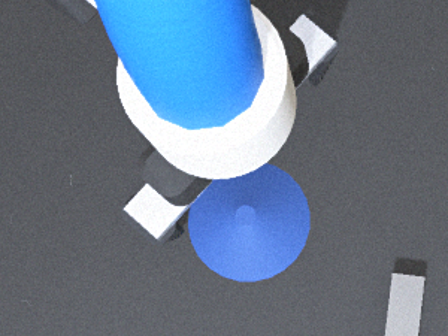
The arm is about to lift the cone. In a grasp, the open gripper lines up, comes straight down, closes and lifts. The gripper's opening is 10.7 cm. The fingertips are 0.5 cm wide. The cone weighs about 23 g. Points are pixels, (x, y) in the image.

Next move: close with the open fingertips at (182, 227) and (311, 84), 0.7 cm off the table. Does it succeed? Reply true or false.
false
